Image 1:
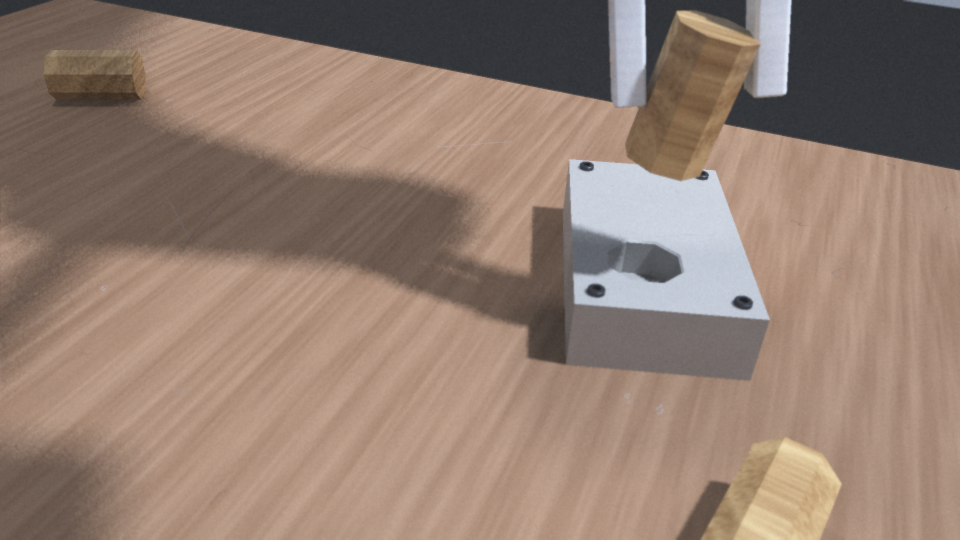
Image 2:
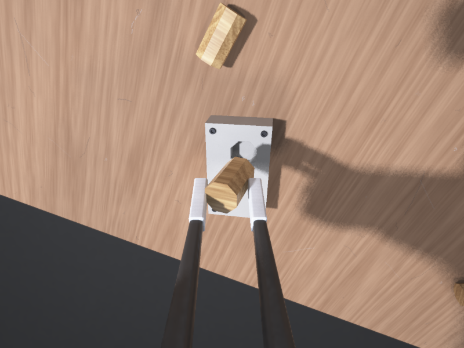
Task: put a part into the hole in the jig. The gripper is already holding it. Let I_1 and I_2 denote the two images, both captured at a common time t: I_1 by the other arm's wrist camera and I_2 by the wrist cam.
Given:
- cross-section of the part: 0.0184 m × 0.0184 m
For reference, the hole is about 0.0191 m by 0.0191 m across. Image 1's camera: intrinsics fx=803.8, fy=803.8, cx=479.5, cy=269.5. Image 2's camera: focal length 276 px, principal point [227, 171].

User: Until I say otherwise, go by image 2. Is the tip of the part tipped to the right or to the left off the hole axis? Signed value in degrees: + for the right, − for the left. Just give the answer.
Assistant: 11
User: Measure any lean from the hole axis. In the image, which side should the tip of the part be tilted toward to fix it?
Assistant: Left
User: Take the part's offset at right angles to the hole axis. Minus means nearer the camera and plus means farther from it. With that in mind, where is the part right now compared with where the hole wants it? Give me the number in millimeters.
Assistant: -2.6 mm
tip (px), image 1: [661, 159]
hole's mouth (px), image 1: [644, 260]
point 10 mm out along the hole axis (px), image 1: [650, 228]
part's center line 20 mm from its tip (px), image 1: [693, 84]
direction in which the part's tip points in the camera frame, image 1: [-0.24, 0.79, 0.57]
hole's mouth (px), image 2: [243, 154]
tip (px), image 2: [240, 170]
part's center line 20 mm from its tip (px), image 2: [229, 185]
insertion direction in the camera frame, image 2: [0.16, -0.46, 0.87]
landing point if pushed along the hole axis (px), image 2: [245, 151]
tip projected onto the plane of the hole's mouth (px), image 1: [641, 265]
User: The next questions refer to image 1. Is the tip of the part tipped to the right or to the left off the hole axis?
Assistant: left
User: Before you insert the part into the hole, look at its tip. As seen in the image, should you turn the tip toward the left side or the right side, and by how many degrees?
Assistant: The right side, 11 degrees
